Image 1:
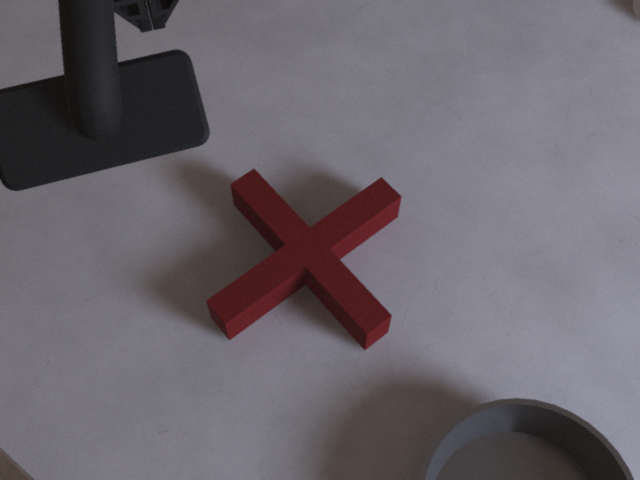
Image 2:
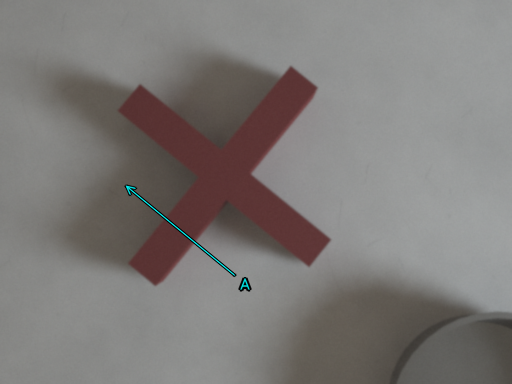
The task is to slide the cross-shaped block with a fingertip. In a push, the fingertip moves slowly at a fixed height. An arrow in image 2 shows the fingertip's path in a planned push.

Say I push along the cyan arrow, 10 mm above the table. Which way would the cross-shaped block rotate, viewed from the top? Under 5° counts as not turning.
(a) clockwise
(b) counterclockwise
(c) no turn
a
